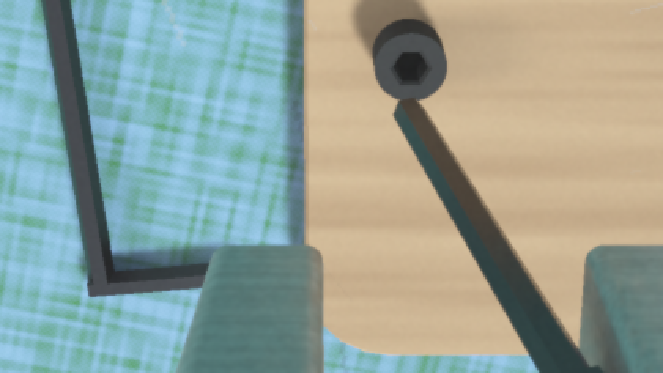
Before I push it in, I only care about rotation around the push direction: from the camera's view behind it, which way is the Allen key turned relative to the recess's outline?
Counterclockwise
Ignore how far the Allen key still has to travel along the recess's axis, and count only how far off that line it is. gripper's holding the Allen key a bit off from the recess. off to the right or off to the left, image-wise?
to the left
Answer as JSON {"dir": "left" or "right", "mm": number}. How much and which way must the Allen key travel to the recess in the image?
{"dir": "right", "mm": 1.3}
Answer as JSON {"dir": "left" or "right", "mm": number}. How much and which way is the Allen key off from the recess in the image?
{"dir": "left", "mm": 1.3}
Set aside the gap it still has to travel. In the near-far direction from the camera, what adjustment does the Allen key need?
Move it nearer the camera.
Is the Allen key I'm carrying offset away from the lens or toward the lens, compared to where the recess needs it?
It's offset away from the lens.
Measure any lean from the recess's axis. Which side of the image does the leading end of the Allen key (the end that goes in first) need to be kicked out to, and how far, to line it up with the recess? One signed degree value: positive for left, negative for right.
-9.1°
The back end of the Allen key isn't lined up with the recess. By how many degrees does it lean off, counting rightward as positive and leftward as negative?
+9.1°
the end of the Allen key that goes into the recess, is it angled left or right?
left
